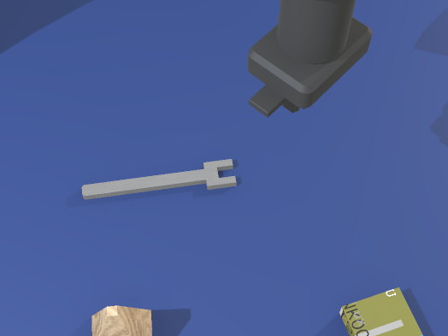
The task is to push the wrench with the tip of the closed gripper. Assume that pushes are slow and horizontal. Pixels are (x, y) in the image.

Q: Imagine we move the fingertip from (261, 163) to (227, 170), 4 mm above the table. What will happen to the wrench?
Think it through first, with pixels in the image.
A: In the image, it goes mostly left.
The center of mass is at (166, 181).
The push's line passes through the center of mass.
Pushing left, through the center of mass, slides it with almost no turn.
Answer: It slides along with almost no turn.
